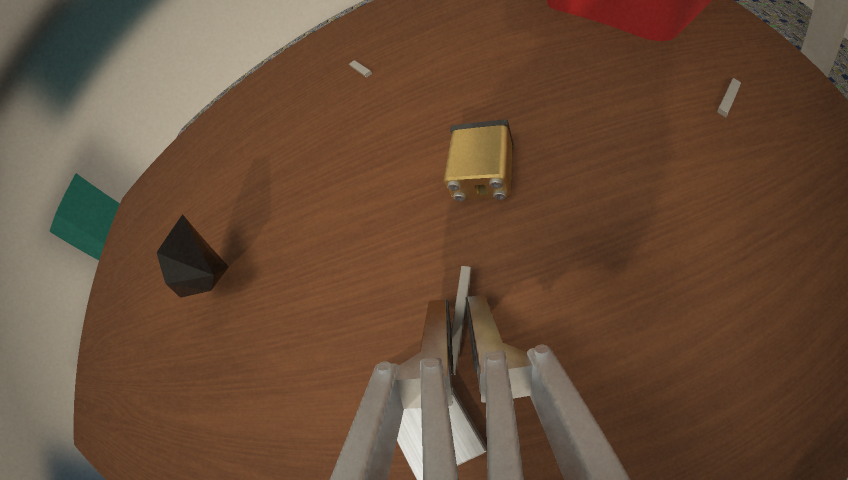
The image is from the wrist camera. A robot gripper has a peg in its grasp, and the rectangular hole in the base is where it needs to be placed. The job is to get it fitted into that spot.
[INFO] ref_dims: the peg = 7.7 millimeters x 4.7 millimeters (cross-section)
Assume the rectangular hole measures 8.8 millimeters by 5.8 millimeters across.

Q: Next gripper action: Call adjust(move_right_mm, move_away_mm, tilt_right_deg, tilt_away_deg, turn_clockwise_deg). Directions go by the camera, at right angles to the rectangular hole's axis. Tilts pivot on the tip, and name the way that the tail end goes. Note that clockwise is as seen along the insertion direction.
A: adjust(2.5, -2.0, 0, 1, -13)
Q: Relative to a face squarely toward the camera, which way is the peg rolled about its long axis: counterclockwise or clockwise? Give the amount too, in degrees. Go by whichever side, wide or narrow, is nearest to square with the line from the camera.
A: Unclear from this view: probably between 11 degrees clockwise and 18 degrees counterclockwise. I'd look again from closer, or from another side.
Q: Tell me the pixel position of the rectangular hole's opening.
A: (481, 189)
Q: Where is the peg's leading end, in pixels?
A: (466, 269)
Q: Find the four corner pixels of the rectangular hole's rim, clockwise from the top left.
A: (473, 185), (484, 184), (488, 194), (477, 194)
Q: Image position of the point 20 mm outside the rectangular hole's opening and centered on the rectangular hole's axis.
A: (477, 223)
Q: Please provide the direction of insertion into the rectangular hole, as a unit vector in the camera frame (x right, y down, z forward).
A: [0.18, -0.90, 0.40]
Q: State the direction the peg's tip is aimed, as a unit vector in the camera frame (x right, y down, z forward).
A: [0.18, -0.89, 0.41]
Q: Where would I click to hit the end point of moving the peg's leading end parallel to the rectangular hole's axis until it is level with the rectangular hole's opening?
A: (476, 191)
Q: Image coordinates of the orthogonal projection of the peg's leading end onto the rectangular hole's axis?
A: (472, 268)
